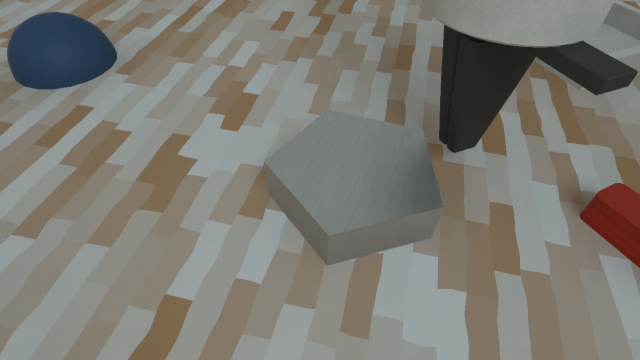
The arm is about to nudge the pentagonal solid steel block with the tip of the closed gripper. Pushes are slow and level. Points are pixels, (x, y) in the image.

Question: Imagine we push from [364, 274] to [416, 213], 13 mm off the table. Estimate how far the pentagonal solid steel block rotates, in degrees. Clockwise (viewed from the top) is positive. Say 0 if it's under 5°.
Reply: -19
